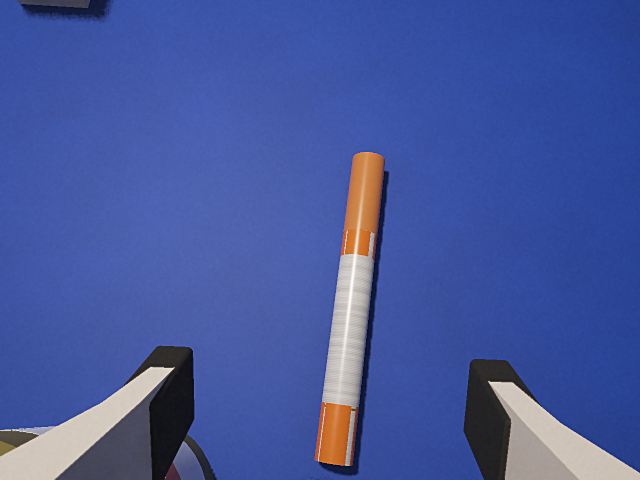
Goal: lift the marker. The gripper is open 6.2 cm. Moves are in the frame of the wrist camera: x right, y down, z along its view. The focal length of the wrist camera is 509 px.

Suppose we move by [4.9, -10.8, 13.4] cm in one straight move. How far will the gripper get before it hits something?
All the way

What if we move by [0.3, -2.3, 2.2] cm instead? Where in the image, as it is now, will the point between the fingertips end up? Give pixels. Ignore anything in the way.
[340, 282]

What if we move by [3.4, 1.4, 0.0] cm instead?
[477, 450]
